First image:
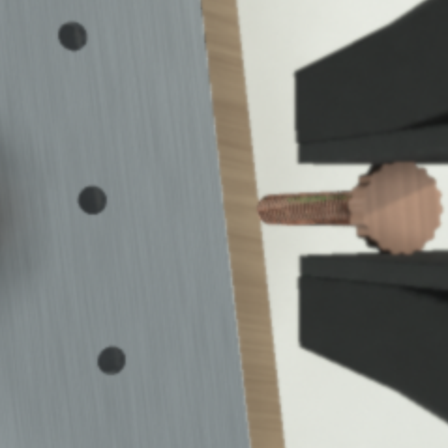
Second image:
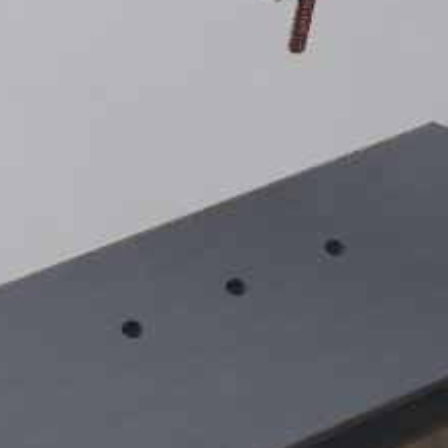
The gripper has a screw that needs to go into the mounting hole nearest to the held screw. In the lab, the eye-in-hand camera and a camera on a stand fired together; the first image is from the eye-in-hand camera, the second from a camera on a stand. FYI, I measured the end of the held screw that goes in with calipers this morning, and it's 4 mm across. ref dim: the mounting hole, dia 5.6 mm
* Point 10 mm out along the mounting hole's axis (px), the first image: (107, 199)
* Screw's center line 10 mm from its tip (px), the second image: (303, 15)
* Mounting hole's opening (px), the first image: (92, 200)
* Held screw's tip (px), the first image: (270, 209)
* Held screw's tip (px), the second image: (296, 48)
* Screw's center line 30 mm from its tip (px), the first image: (392, 207)
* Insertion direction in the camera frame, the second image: [-0.06, 0.73, 0.68]
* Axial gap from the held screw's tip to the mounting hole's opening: 81.1 mm
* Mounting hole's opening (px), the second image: (236, 287)
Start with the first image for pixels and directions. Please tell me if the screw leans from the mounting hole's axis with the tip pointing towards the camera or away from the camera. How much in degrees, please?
0.0 degrees
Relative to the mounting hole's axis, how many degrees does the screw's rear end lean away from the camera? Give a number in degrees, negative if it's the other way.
0.0
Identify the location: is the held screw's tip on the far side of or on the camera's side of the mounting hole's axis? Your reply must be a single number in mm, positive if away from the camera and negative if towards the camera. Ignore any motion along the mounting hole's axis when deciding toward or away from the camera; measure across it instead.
-0.4
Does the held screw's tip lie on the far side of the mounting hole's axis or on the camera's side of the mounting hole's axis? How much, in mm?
Camera's side, 0.4 mm
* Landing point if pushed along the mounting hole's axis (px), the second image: (245, 286)
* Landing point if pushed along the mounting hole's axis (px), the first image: (91, 212)
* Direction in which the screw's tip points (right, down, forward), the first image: [-0.49, -0.02, 0.87]
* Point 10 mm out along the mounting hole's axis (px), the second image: (241, 261)
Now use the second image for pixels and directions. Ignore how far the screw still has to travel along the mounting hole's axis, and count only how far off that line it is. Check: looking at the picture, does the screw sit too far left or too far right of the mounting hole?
Too far right
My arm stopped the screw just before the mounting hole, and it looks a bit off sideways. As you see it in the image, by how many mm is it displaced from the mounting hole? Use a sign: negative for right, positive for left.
-2.1 mm
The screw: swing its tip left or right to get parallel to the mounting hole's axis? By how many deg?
0.0 degrees
